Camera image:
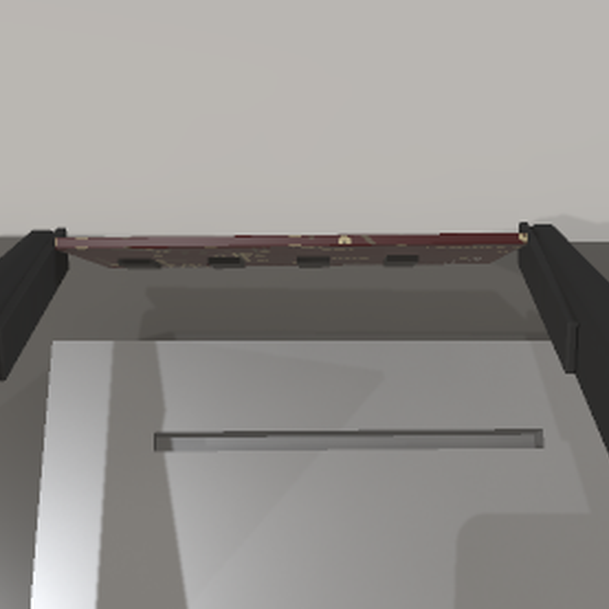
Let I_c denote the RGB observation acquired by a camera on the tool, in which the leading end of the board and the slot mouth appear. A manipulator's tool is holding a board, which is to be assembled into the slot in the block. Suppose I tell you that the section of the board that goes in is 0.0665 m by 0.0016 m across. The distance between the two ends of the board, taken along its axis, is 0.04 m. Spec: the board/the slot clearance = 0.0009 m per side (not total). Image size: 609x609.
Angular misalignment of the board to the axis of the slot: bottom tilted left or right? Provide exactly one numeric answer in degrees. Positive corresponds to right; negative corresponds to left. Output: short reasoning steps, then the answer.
Bottom at (299, 261)
30 mm back along its center line: (294, 246)
If it were straight, that would be at (313, 200)
The difference has a component of 18.0 px left
At about 6.64 px/mm, that's 18.0 / 6.64 = 2.7 mm
Its upper end leans asin(2.7 / 30) = 5° that way, so its bottom points right
Answer: +5
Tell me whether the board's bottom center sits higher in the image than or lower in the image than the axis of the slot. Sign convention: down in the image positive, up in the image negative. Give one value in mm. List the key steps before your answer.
Bottom at (299, 261), slot at (352, 440)
Gap along the axis ≈ 10.3 mm
Pushed straight in, it lands at (295, 278)
Its miss has a component of 159.8 px up in the image
Scale that way ≈ 5.55 px/mm
Offset = 159.8 / 5.55 = 28.8 mm
Answer: -28.8
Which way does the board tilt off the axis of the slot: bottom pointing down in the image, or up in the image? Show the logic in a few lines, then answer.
Bottom at (299, 261)
30 mm back along its center line: (294, 246)
If it were straight, that would be at (313, 200)
The difference has a component of 45.1 px down in the image
At about 6.27 px/mm, that's 45.1 / 6.27 = 7.2 mm
Its upper end leans asin(7.2 / 30) = 14° that way, so its bottom points up in the image
Answer: Up
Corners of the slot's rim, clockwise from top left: (154, 432), (542, 428), (544, 448), (153, 451)
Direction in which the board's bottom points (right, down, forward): [-0.01, 0.19, 0.98]
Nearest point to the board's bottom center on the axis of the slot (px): (359, 429)
